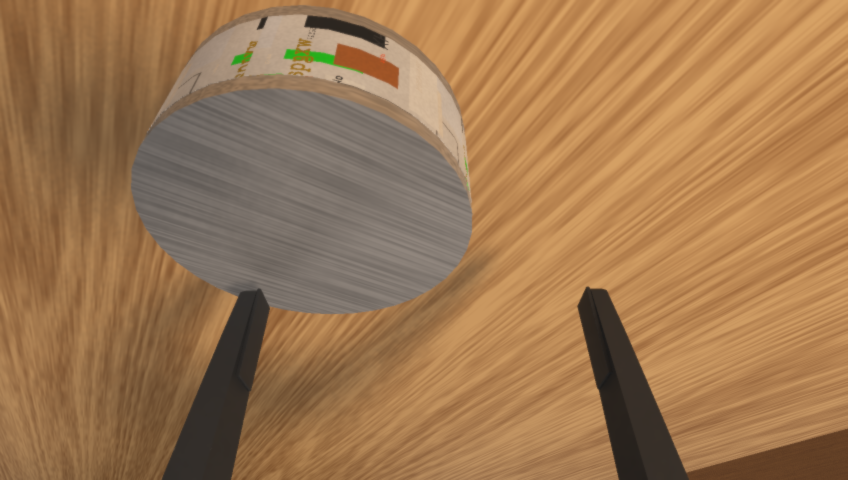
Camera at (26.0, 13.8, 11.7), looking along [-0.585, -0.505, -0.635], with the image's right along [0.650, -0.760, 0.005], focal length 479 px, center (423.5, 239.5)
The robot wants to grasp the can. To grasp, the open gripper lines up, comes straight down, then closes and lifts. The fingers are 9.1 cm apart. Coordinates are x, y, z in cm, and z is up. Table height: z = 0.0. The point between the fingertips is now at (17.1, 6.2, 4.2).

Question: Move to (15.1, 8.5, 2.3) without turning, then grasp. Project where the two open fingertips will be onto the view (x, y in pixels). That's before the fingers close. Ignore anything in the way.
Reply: (179, 249) and (469, 247)

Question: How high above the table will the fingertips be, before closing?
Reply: 2.3 cm

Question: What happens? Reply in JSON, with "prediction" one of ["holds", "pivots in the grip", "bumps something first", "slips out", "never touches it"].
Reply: {"prediction": "holds"}

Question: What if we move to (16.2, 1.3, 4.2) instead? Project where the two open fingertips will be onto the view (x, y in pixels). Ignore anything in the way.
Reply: (380, 357) and (640, 355)

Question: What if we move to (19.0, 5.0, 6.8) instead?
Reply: (323, 376) and (696, 374)
